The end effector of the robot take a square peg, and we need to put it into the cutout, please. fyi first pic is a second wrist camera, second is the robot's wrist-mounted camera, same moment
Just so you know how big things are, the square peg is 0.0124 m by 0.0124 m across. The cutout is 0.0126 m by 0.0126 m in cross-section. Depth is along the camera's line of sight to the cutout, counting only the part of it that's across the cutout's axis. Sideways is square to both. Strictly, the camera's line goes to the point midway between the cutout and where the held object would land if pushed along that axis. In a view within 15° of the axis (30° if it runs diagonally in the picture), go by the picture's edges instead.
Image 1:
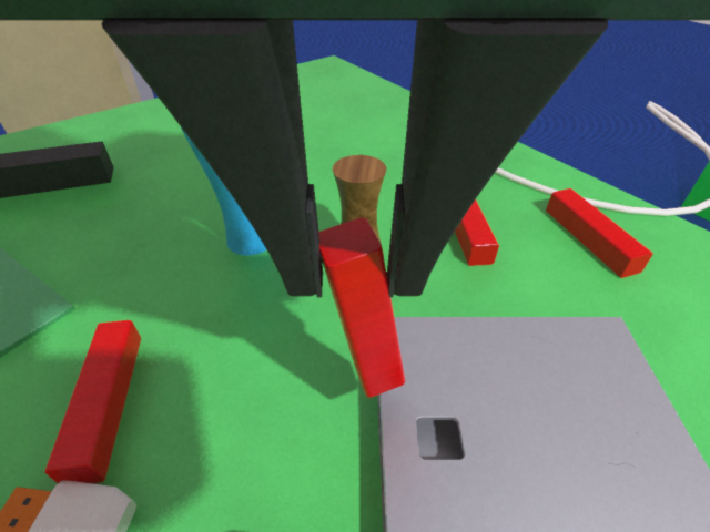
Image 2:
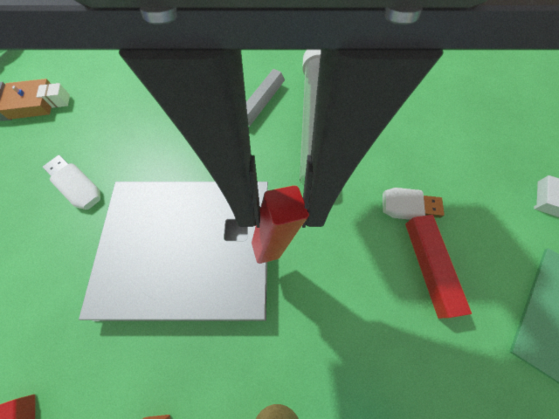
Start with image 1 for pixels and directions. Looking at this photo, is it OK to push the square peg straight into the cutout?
Not yet. Swing the square peg's rear end 9.4° right and 3.2° to the far side, pivoting on its tip. Twist it 17.5° clockwise, as seen from its rear end. Move the square peg 20 mm right and 10 mm to the near side. Then slide it straight in.
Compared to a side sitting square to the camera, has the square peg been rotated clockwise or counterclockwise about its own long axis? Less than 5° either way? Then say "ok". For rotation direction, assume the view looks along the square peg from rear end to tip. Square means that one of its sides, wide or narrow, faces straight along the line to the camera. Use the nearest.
Counterclockwise
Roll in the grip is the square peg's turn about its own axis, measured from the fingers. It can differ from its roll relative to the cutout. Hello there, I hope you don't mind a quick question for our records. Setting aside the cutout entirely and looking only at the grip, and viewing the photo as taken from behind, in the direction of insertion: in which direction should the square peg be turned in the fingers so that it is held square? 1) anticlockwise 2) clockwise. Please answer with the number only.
2
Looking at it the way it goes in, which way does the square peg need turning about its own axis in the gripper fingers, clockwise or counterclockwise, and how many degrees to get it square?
17.5° clockwise
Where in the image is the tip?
(379, 374)
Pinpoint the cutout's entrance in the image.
(439, 437)
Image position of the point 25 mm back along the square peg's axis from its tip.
(367, 322)
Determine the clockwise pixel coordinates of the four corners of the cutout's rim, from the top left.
(415, 417), (457, 417), (465, 459), (420, 459)
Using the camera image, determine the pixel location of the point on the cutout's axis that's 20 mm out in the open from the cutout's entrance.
(449, 401)
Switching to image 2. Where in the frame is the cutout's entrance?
(236, 229)
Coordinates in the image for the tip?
(265, 249)
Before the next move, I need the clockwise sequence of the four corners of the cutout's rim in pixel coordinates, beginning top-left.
(225, 218), (248, 218), (247, 240), (223, 240)
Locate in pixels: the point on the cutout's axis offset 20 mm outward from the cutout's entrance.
(230, 216)
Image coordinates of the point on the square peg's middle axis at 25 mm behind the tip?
(273, 232)
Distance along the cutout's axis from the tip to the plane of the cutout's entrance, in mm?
11 mm
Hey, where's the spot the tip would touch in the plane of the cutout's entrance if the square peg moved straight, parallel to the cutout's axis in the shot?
(267, 254)
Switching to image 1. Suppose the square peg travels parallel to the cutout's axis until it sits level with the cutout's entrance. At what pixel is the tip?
(378, 394)
